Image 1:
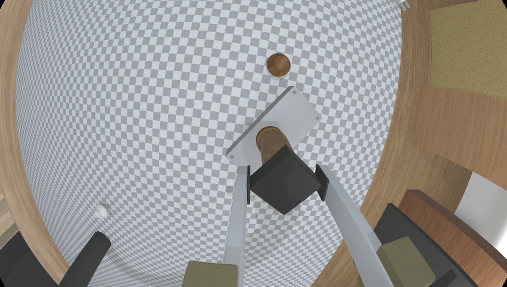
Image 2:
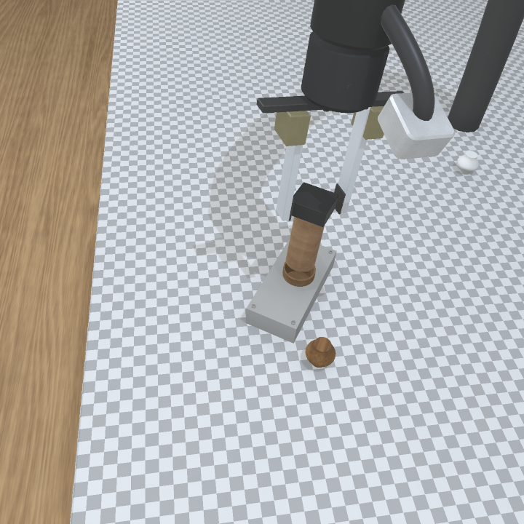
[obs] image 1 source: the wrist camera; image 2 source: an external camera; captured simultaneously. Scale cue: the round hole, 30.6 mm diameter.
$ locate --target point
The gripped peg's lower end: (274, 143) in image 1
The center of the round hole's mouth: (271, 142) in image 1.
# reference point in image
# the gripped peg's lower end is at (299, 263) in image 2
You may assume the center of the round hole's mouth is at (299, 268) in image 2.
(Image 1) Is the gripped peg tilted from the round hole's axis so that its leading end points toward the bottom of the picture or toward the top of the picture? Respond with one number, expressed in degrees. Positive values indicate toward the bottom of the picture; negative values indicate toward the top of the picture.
-4

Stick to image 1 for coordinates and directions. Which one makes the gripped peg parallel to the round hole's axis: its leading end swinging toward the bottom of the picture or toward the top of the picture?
Down

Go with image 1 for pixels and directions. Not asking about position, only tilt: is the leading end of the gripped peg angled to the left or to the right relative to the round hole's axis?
Right

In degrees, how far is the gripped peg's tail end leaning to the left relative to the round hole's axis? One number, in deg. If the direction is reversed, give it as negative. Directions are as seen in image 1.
5

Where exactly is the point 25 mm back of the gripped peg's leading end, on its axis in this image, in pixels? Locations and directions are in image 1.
(276, 153)

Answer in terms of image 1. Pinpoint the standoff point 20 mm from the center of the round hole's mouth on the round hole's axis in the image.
(275, 147)

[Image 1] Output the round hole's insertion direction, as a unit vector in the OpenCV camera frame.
[-0.09, -0.28, 0.96]

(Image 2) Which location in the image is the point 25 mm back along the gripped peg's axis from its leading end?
(304, 244)

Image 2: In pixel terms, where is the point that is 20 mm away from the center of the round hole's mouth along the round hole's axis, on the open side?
(301, 255)

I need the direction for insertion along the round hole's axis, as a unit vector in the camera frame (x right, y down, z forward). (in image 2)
[-0.06, 0.66, 0.75]

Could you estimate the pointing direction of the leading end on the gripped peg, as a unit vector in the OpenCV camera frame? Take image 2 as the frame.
[-0.11, 0.73, 0.67]

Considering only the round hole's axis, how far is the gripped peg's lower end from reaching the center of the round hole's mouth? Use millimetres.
10 mm

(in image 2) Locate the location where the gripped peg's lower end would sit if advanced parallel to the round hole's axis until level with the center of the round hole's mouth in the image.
(298, 269)

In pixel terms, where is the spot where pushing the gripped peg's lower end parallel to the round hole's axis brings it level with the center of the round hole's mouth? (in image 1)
(272, 141)
